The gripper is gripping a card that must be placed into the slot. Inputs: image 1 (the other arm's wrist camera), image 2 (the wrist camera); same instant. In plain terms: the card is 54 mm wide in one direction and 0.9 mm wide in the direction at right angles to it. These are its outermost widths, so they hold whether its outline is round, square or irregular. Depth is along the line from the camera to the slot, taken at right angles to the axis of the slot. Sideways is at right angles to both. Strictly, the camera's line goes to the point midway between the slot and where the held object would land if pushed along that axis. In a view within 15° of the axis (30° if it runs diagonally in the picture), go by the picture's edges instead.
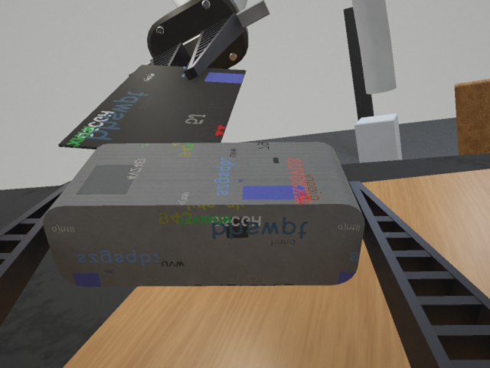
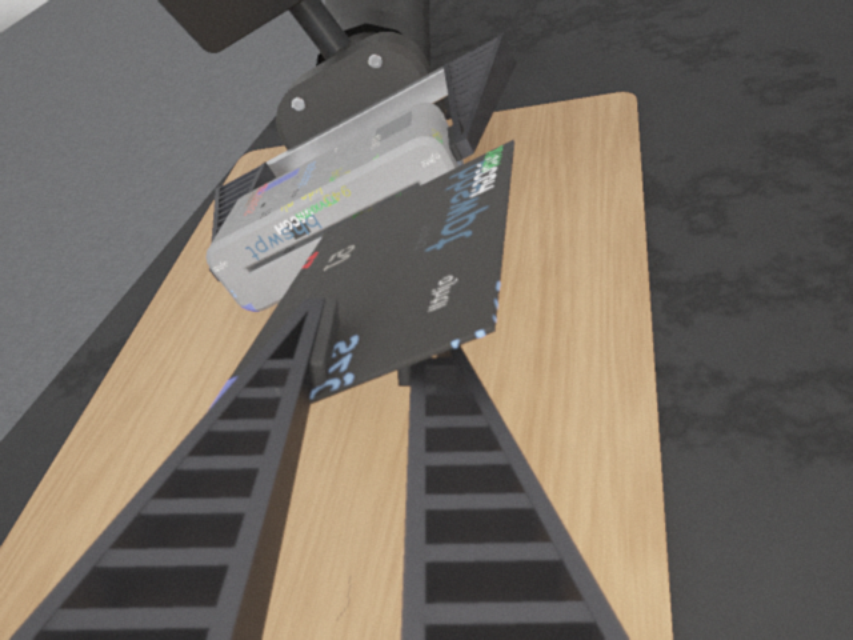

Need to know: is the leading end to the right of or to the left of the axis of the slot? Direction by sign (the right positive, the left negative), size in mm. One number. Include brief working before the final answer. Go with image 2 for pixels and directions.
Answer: Leading end at (414, 189), slot at (330, 229)
Gap along the axis ≈ 10.3 mm
Pushed straight in, it lands at (415, 175)
Its miss has a component of 74.3 px to the right
Scale that way ≈ 3.79 px/mm
Offset = 74.3 / 3.79 = 19.6 mm
Final answer: 19.6
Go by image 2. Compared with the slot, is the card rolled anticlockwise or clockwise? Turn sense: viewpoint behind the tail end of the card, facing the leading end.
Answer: anticlockwise
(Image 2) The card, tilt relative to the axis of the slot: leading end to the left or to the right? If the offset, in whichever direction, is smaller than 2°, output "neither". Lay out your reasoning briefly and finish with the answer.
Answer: Leading end at (414, 189)
50 mm back along its center line: (374, 282)
If it were straight, that would be at (411, 287)
The difference has a component of 37.1 px to the left
At about 5.37 px/mm, that's 37.1 / 5.37 = 6.9 mm
Its tail end leans asin(6.9 / 50) = 8° that way, so its leading end points to the right
Final answer: right
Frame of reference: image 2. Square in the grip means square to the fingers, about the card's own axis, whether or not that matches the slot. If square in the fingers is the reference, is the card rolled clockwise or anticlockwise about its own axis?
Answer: anticlockwise
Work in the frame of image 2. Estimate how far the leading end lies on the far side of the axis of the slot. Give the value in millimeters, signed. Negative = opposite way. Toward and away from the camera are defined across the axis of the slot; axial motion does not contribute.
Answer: -19.6
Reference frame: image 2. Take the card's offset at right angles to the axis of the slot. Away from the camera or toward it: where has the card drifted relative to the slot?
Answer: Toward it
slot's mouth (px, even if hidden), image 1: (216, 173)
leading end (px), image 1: (135, 151)
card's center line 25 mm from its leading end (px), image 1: (157, 119)
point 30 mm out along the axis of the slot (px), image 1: (221, 135)
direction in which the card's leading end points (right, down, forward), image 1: [-0.12, 0.56, -0.82]
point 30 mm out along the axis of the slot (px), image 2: (315, 282)
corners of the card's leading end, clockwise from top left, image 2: (329, 230), (507, 141), (509, 145), (331, 233)
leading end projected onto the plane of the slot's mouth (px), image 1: (127, 165)
